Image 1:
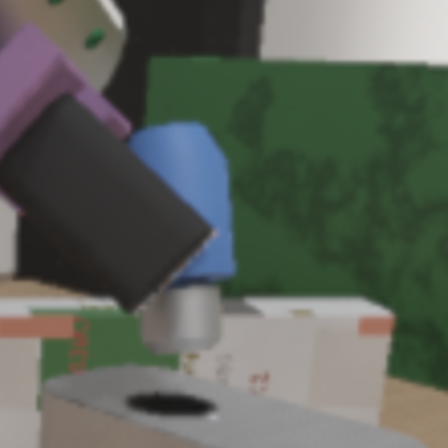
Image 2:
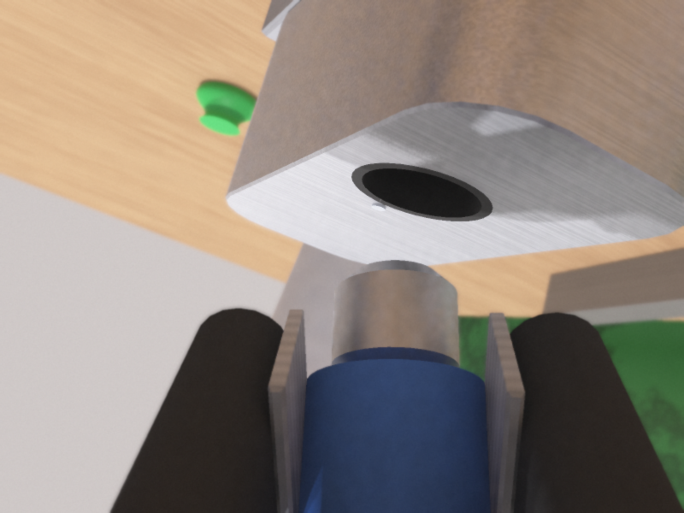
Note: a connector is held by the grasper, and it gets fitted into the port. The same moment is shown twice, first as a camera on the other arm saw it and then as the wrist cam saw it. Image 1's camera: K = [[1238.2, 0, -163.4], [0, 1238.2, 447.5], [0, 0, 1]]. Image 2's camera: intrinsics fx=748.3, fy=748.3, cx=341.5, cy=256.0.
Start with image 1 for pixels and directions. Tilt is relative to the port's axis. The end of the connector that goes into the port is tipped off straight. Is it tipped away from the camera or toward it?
toward
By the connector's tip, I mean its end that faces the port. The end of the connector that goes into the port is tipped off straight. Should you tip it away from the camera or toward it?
away
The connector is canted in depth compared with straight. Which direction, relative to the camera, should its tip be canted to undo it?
Away from the camera
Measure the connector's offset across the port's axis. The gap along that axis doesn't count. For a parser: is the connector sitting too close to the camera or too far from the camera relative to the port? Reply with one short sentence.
It is too close to the camera.
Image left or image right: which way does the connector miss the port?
Image right
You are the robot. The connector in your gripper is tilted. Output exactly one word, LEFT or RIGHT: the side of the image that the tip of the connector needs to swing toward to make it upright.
LEFT
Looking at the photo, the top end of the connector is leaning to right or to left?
left
